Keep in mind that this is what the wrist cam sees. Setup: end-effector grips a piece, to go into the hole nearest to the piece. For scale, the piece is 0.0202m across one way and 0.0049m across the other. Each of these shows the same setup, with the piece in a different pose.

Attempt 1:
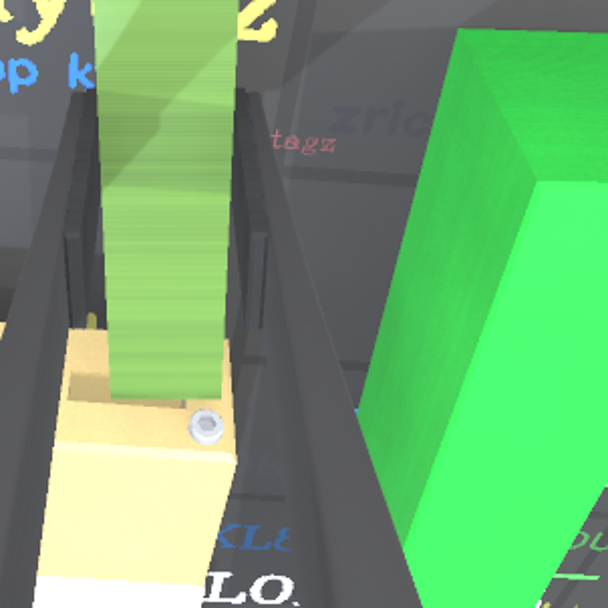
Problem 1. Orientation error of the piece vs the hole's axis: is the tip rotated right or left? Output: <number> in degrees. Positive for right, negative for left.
7

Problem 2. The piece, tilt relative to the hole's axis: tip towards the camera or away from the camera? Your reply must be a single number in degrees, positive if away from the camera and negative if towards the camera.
-5

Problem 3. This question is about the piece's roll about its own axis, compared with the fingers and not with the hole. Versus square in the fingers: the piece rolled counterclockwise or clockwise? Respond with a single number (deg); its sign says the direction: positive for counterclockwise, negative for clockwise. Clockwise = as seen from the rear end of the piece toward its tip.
0

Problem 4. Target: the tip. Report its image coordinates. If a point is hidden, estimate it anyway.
(165, 390)

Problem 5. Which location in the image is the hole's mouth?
(127, 389)

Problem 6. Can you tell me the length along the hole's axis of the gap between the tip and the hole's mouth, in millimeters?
1.5 mm

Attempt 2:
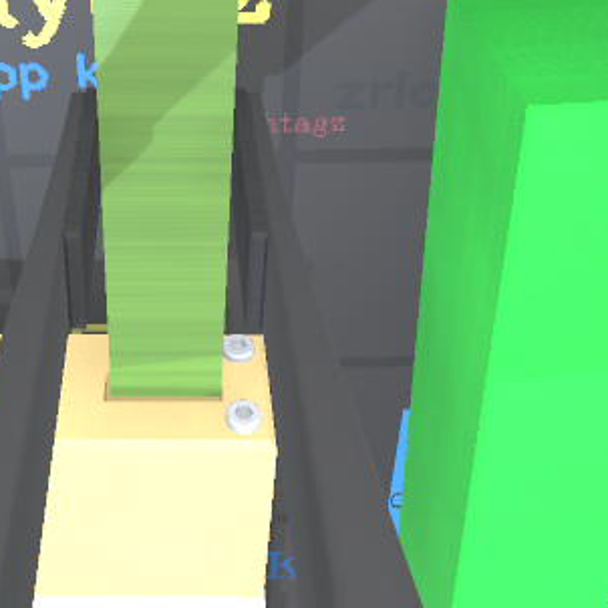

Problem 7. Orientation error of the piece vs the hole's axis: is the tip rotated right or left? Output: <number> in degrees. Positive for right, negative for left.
0

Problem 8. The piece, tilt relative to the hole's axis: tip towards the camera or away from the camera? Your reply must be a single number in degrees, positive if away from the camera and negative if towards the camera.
1

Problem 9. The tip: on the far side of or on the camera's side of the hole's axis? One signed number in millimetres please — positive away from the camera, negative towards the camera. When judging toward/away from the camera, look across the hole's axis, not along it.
0.1

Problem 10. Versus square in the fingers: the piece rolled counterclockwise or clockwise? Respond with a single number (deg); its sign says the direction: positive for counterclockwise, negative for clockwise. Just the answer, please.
-1

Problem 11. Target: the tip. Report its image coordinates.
(166, 386)

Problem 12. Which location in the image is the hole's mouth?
(163, 387)

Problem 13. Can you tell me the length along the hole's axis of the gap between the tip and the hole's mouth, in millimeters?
0.2 mm

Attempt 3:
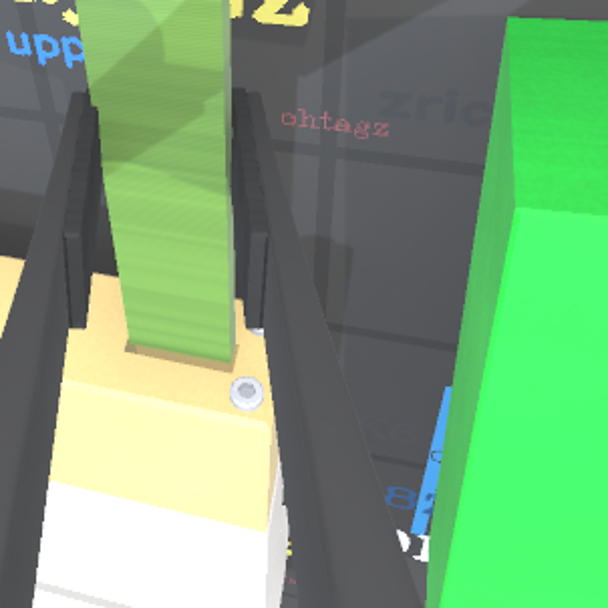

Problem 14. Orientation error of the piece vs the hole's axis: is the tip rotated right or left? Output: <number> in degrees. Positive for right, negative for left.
0

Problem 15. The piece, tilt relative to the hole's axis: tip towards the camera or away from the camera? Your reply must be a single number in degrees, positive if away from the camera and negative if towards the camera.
0

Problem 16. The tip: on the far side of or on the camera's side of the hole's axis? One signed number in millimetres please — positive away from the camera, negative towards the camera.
0.4

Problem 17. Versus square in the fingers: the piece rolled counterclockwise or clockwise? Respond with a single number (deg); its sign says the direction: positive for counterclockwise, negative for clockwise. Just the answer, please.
-15

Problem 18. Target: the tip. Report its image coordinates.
(182, 343)

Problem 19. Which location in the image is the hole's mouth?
(181, 348)

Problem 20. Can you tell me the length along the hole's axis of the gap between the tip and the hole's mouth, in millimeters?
0.9 mm

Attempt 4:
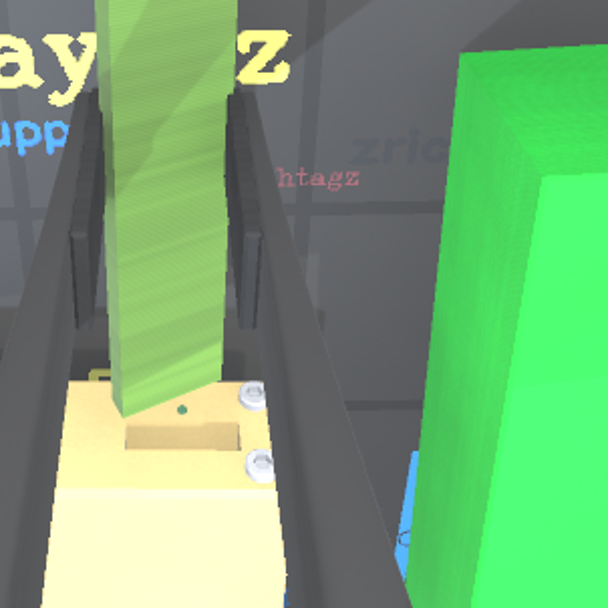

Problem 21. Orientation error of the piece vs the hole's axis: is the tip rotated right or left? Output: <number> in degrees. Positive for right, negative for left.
0

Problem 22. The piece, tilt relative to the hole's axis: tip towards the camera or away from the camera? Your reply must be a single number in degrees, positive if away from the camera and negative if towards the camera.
1

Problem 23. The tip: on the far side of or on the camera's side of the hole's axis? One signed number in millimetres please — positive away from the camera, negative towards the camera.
0.8

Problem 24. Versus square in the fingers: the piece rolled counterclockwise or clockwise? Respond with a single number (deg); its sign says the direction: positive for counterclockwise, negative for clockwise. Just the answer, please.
27

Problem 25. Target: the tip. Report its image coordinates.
(167, 390)

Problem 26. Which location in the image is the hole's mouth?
(182, 435)

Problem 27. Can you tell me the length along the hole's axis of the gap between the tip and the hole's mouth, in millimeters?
11.3 mm

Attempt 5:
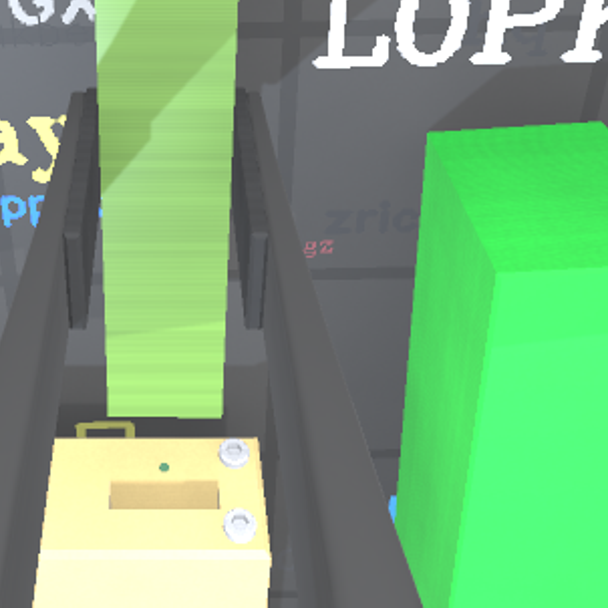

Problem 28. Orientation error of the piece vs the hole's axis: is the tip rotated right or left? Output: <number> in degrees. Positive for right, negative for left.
0

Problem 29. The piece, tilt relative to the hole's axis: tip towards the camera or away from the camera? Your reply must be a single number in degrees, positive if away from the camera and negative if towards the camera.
-5

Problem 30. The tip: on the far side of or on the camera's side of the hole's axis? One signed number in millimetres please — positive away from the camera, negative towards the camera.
-2.6

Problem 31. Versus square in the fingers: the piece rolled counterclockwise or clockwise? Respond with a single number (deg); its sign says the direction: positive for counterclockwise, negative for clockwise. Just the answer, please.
0

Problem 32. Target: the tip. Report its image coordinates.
(165, 407)

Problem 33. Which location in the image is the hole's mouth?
(164, 494)

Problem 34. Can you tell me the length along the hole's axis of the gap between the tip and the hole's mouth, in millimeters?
27.6 mm

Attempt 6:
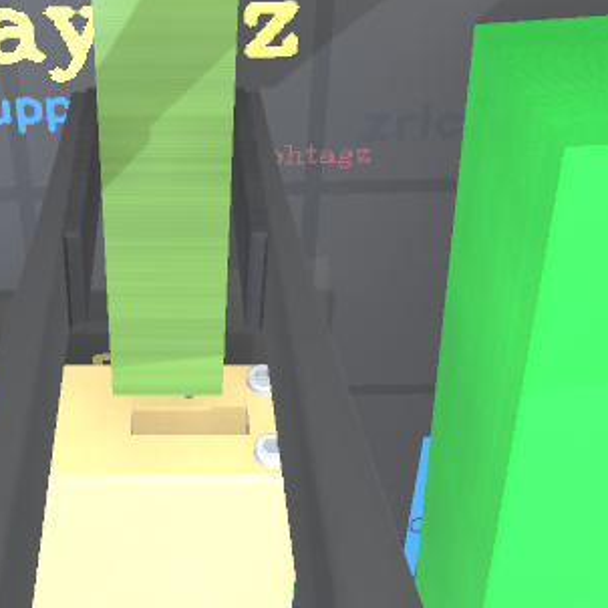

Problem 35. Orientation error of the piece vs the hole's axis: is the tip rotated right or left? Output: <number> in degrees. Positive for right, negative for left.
0

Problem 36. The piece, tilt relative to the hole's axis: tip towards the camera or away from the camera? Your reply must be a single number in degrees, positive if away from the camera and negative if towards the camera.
1

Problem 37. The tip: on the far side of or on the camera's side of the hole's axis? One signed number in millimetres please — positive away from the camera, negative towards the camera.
3.5

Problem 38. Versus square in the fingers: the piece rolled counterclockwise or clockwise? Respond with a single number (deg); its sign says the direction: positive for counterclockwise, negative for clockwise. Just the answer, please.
0

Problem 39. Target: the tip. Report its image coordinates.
(167, 385)

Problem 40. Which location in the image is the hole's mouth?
(189, 420)

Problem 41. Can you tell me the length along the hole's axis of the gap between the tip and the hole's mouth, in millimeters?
5.2 mm

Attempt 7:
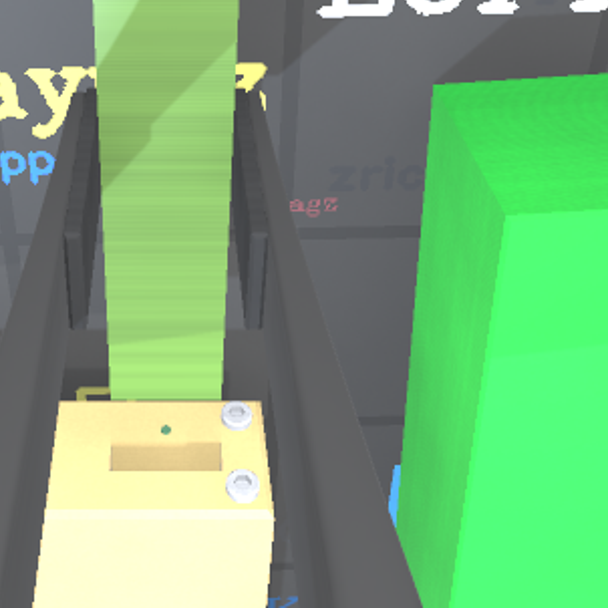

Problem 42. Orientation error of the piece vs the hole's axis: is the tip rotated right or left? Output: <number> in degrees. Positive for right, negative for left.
0

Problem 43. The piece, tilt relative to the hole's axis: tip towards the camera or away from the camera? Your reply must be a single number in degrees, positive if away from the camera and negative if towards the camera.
0

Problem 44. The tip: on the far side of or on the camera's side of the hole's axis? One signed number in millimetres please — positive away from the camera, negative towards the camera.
0.0

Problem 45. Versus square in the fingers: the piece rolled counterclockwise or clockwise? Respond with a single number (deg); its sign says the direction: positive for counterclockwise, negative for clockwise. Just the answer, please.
0

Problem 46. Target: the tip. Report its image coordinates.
(165, 390)

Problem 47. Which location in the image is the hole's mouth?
(165, 456)

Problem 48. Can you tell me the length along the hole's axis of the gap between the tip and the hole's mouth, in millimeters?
18.3 mm

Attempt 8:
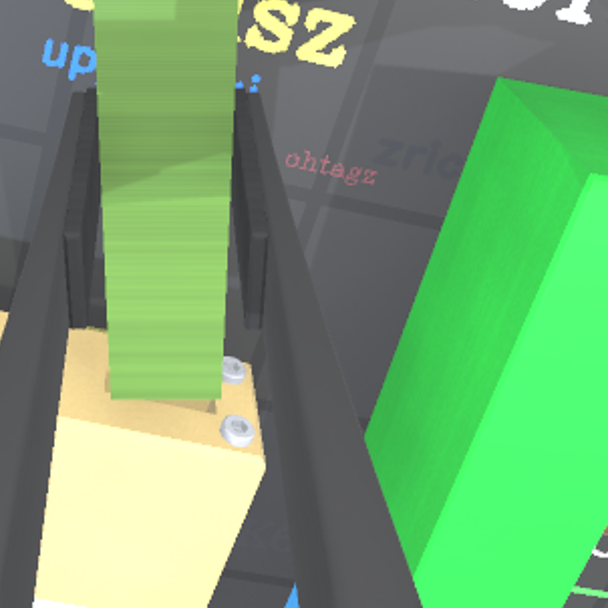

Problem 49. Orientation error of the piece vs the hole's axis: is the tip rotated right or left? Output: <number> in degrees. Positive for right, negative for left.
13

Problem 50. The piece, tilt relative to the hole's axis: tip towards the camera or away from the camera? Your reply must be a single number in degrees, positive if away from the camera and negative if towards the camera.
10

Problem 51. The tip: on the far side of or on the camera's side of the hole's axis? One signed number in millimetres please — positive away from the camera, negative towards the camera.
-3.6

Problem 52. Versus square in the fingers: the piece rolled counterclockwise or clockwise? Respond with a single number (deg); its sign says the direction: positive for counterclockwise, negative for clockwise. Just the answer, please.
0

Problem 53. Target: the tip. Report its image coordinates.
(165, 390)

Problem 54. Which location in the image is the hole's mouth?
(160, 390)

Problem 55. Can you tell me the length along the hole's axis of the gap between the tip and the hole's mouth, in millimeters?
3.7 mm
